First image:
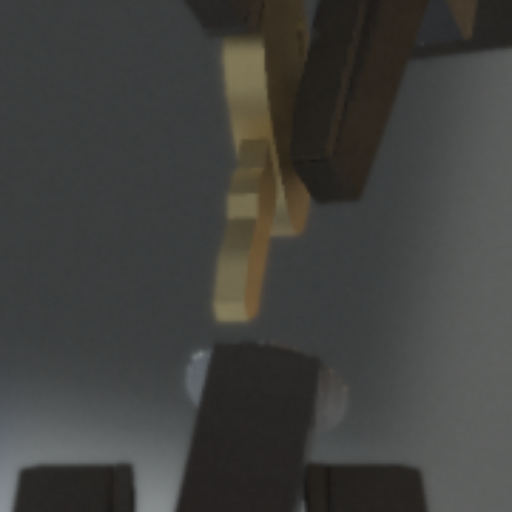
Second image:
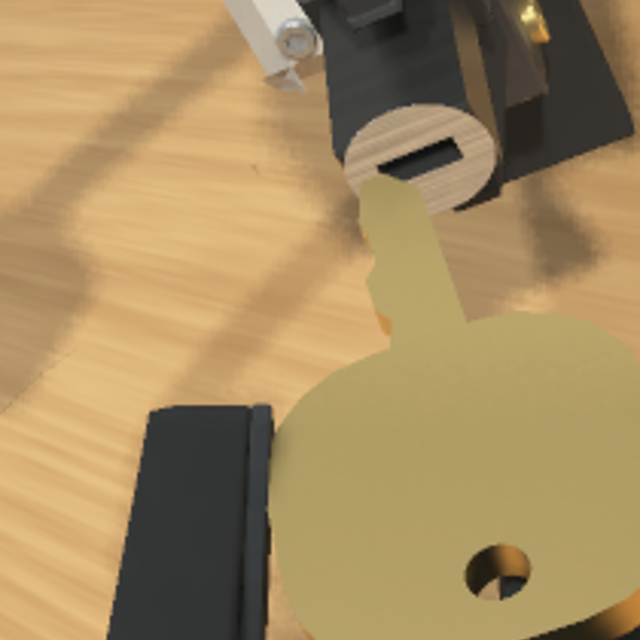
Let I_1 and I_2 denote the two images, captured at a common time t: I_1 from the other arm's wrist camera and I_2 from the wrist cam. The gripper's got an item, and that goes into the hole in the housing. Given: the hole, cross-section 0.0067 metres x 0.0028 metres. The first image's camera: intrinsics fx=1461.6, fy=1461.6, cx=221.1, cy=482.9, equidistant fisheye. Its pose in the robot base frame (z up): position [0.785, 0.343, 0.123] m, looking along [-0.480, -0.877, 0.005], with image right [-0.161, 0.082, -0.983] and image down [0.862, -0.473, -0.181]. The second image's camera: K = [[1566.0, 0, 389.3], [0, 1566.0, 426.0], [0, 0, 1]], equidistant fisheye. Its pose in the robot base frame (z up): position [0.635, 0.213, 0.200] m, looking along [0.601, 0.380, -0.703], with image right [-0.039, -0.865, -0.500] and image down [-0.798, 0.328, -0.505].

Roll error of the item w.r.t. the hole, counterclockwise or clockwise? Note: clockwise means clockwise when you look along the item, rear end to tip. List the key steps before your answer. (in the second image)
Across its tip, its midline runs from (364, 192) to (387, 184)
Matched to the hole, that would run from (365, 194) to (386, 183)
So it's rolled about 11° clockwise
So: Clockwise
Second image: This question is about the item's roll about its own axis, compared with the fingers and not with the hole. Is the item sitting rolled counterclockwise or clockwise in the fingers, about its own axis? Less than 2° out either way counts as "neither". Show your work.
Across its tip, its midline runs from (364, 192) to (387, 184)
Square in the fingers, that would run from (364, 190) to (387, 187)
So it's rolled about 15° counterclockwise
So: Counterclockwise
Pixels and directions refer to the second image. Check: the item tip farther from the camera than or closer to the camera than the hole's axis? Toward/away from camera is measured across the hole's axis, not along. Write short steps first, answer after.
The second image: tip at (376, 188), hole at (420, 161)
The first image: tip at (230, 312), hole at (266, 393)
Let g be the gap along the axis, d the offset away from the second image's camera, and s the offset to the right in the second image
s ≈ -3.7 mm
In the second image it looks 1.5 mm out along the axis: 0.69 g + 0.72 d + 0.02 s = 1.5
In the first image it looks -3.8 mm across the axis (right is positive): 0.91 d + 0.41 s = -3.8
Solving: g = 4.9 mm, d = -2.5 mm
So: Closer
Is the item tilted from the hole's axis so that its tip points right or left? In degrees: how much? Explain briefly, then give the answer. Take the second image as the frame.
Tip at (376, 188)
30 mm back along its center line: (468, 476)
If it were straight, that would be at (415, 512)
The difference has a component of 56.5 px right
At about 15.61 px/mm, that's 56.5 / 15.61 = 3.6 mm
Its rear end leans asin(3.6 / 30) = 7° that way, so its tip points left
So: Left, 7°
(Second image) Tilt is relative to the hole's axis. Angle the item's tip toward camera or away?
toward
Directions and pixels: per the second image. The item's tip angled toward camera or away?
away
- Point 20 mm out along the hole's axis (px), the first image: (305, 199)
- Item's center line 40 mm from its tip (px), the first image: (283, 30)
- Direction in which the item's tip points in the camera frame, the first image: [-0.13, 0.76, -0.64]
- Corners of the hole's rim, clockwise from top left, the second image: (374, 165), (451, 135), (465, 158), (389, 187)
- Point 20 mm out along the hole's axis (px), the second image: (449, 352)
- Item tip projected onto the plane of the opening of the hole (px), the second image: (370, 145)
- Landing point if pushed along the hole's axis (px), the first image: (218, 364)
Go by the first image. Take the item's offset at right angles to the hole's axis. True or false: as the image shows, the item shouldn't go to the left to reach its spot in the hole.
True
